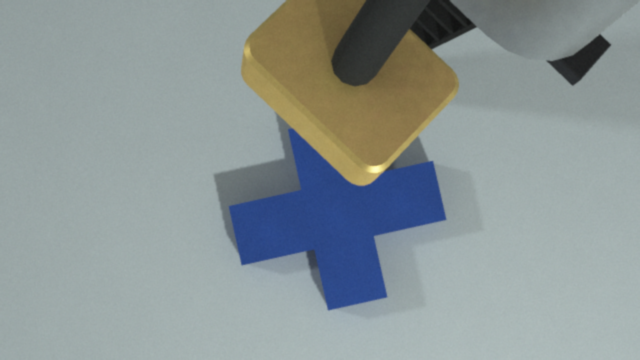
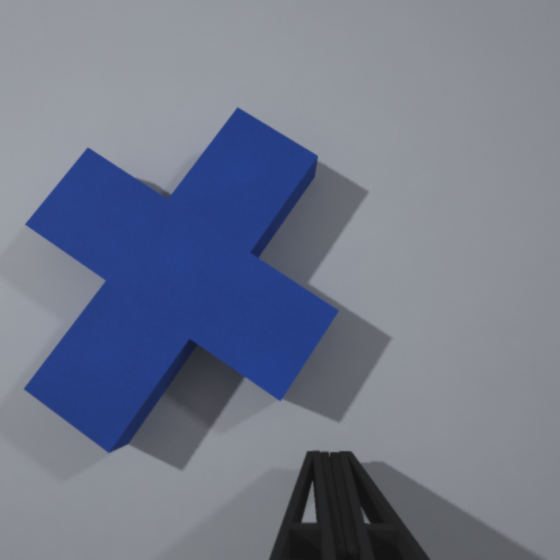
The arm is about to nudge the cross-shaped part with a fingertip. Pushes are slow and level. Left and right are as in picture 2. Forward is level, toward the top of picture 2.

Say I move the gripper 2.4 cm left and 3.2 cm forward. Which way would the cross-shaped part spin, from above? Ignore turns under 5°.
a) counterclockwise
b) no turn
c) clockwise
b

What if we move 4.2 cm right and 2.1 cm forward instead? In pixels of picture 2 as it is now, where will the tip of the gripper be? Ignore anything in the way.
(489, 376)

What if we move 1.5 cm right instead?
(389, 463)

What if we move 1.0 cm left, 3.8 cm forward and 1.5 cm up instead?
(291, 304)
